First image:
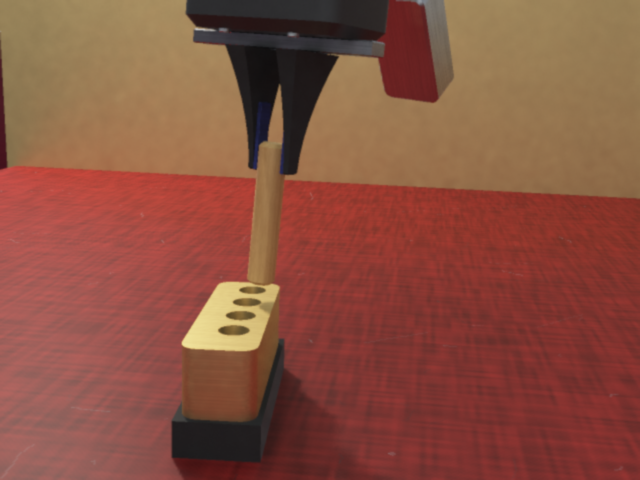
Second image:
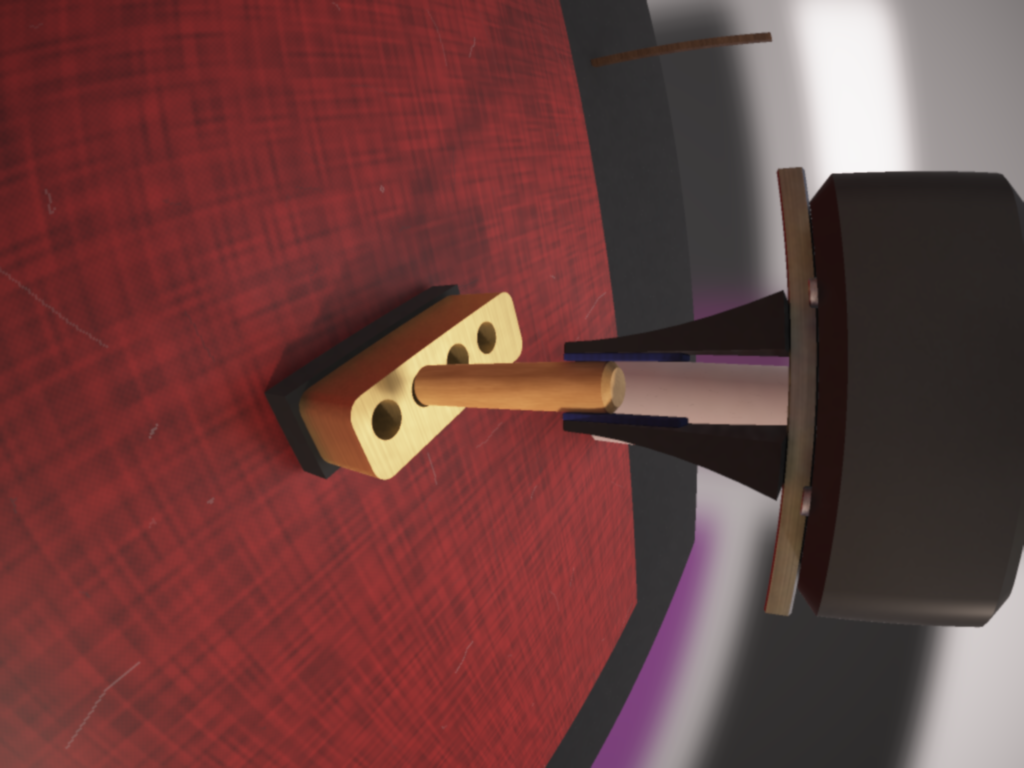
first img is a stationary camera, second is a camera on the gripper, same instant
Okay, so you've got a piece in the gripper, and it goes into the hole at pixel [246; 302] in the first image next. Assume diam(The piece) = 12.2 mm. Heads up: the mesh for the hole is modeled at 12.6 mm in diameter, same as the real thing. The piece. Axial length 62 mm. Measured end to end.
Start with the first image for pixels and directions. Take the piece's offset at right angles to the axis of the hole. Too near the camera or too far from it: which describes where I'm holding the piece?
Too far from it.
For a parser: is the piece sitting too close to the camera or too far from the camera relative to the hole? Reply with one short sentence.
It is too far from the camera.
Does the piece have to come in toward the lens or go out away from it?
in
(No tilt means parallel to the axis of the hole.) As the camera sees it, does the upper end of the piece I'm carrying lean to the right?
Yes
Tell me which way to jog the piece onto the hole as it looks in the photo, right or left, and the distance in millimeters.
Left, 6 millimeters
